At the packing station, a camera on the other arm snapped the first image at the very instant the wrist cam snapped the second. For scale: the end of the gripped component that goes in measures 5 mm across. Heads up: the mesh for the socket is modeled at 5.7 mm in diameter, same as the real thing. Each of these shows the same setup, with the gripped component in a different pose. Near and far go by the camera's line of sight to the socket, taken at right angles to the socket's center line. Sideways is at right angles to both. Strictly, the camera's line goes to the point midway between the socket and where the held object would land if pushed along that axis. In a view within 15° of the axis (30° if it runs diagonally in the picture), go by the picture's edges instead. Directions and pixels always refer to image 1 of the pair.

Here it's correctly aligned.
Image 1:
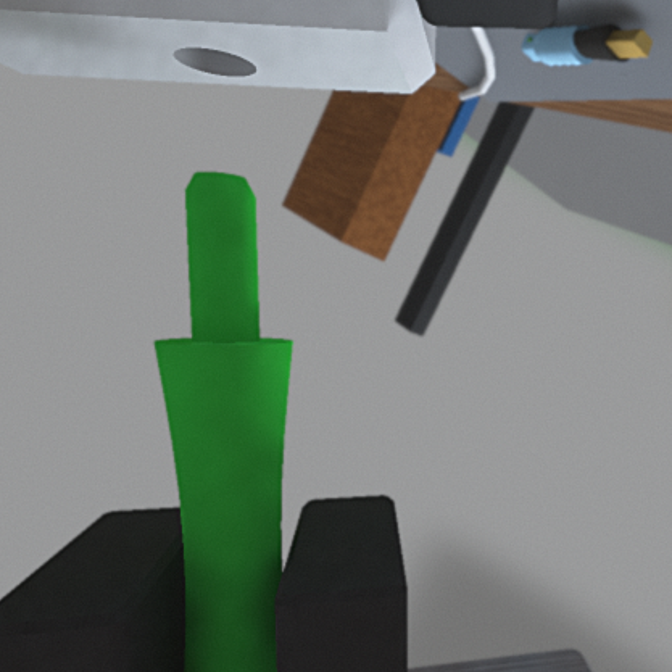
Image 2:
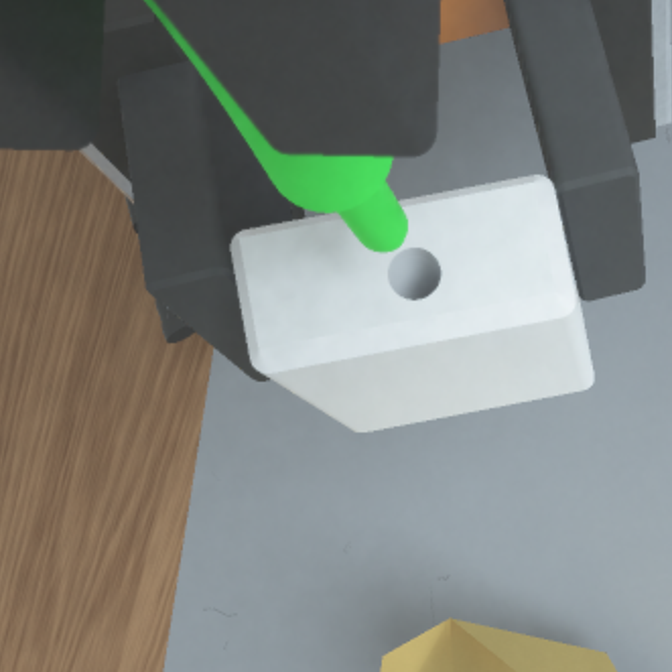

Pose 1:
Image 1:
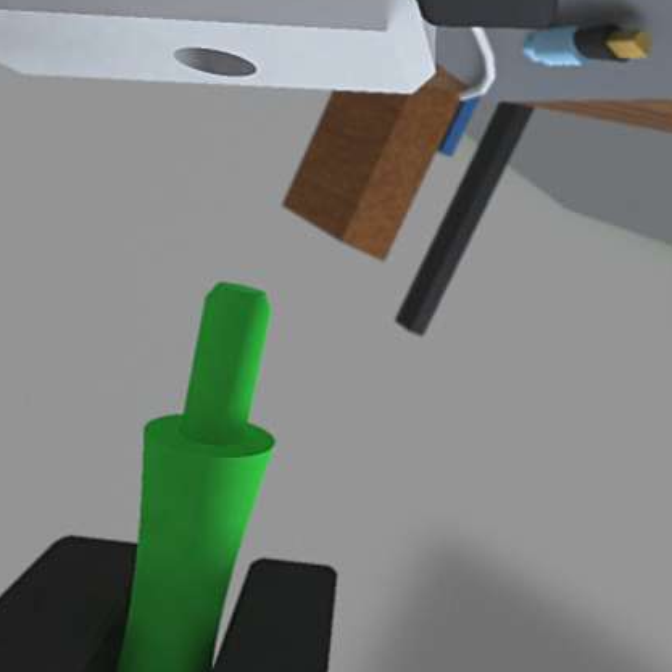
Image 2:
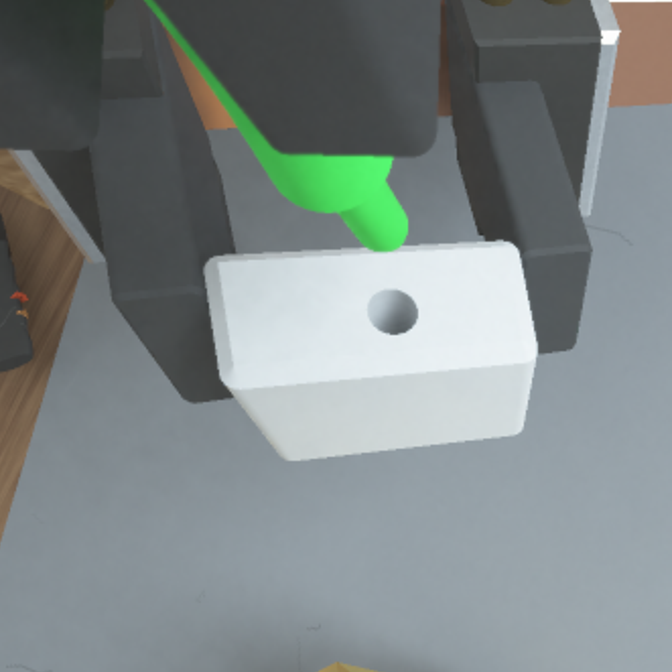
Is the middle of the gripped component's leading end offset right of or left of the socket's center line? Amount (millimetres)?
right, 1 mm

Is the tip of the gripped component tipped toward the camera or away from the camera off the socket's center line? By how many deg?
toward, 9°

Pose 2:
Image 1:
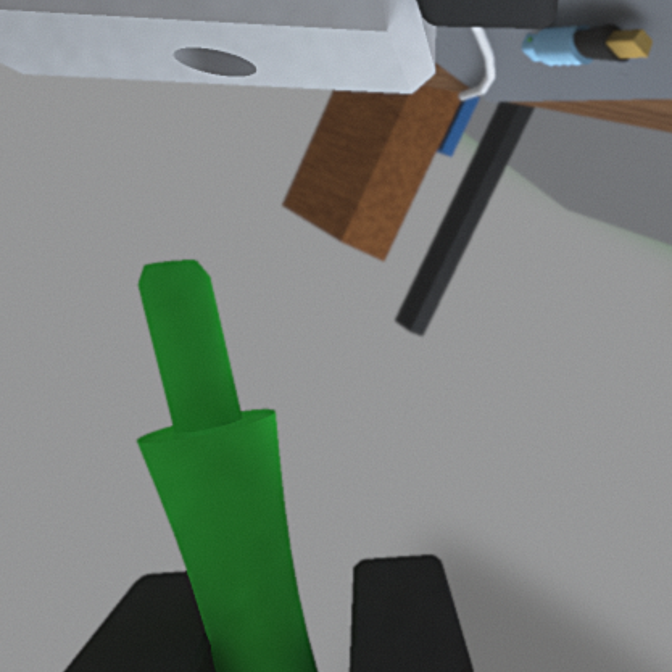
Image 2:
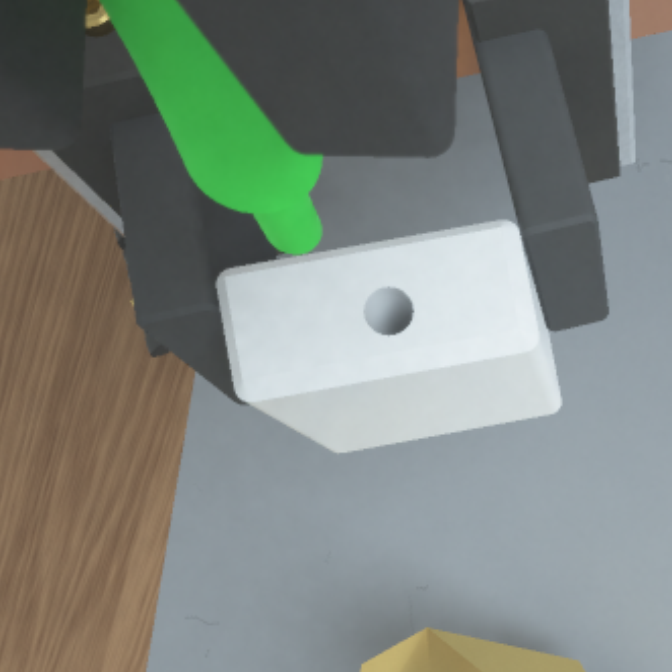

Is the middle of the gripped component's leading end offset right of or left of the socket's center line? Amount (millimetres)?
left, 4 mm

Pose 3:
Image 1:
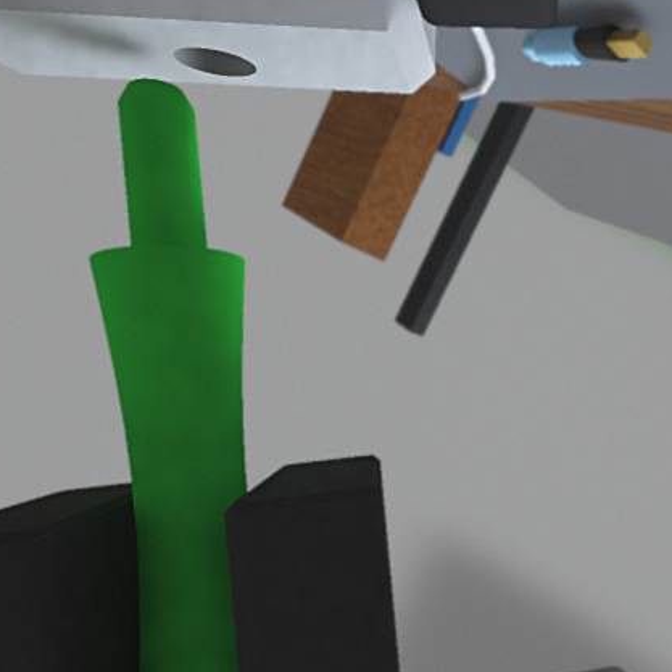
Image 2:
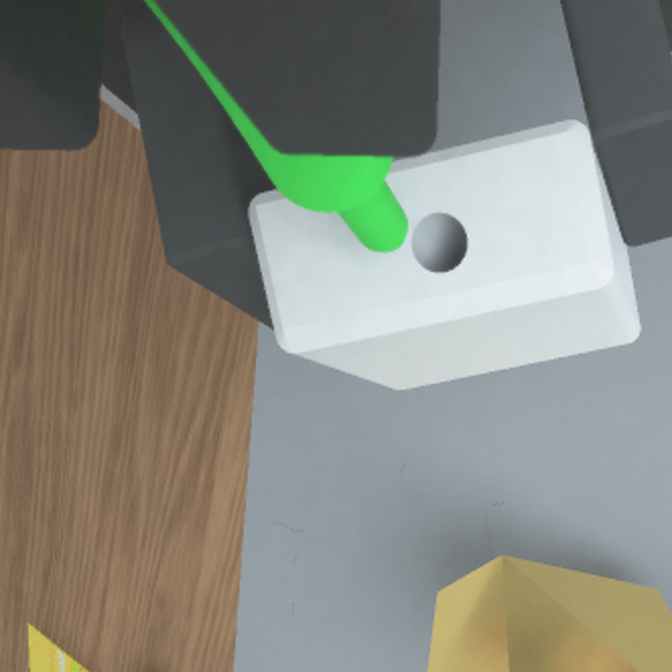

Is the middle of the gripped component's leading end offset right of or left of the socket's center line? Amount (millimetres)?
left, 4 mm

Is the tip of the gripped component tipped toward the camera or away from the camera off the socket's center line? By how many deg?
away, 10°
